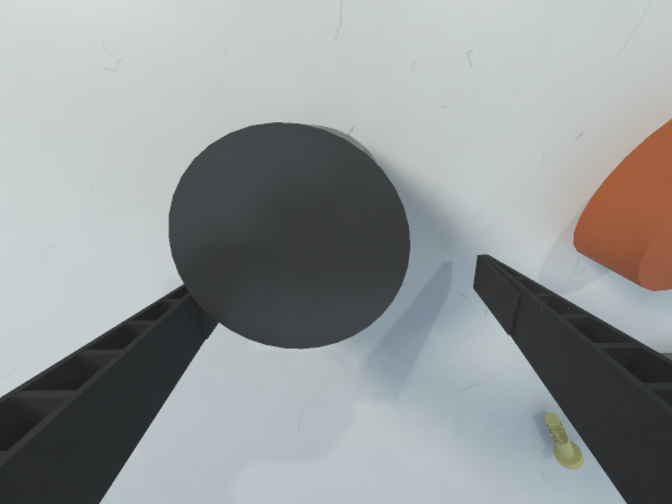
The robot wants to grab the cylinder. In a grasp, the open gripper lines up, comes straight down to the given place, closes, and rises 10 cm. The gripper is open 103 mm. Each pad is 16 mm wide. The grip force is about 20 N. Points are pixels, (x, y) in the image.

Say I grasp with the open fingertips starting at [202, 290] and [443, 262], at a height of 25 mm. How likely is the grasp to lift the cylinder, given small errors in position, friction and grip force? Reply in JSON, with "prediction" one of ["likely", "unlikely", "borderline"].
{"prediction": "borderline"}
